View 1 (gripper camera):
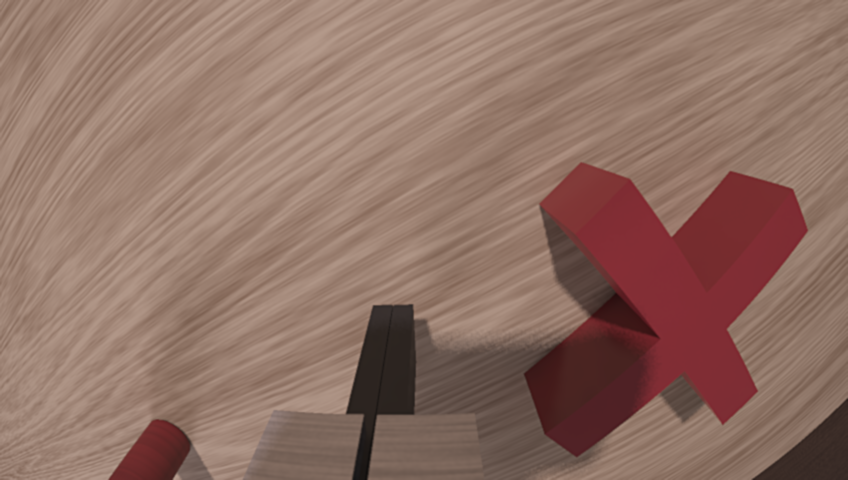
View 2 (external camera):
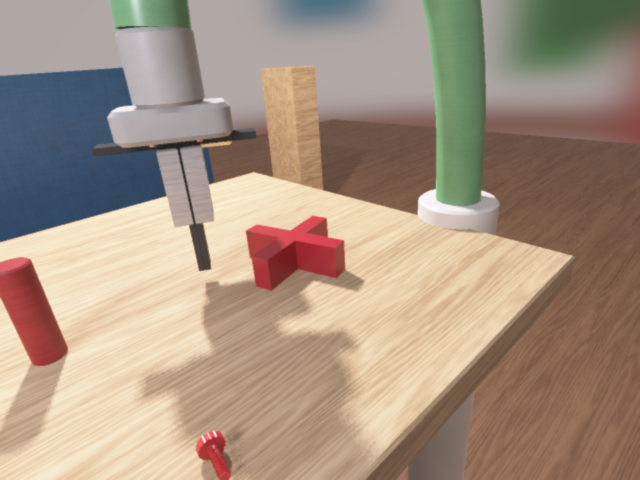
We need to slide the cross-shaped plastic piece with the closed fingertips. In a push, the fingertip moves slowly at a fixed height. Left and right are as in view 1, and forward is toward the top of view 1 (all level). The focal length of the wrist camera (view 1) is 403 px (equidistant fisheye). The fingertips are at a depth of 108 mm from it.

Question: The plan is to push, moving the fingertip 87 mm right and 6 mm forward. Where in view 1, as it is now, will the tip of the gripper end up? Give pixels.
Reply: (679, 305)

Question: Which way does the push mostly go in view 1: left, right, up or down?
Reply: right

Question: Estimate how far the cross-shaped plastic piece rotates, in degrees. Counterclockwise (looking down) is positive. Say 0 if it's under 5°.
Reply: 0

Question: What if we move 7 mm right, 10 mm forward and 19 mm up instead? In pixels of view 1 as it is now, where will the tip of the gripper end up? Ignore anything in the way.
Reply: (418, 337)

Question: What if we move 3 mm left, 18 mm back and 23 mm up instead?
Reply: (379, 438)
